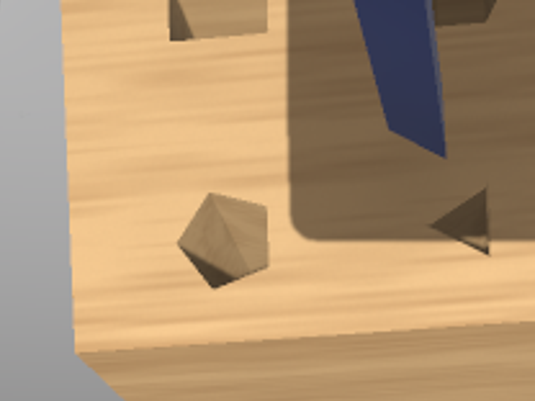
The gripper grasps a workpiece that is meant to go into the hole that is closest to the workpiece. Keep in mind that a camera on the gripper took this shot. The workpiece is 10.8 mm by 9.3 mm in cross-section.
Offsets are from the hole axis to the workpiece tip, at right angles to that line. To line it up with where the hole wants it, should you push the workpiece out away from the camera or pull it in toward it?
Pull in
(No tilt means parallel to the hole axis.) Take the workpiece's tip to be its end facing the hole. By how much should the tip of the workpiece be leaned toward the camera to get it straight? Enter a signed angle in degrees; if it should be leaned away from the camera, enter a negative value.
13°
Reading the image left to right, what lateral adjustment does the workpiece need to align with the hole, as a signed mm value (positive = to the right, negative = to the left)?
+5.5 mm
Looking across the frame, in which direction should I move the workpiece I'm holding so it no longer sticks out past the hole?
To the right.
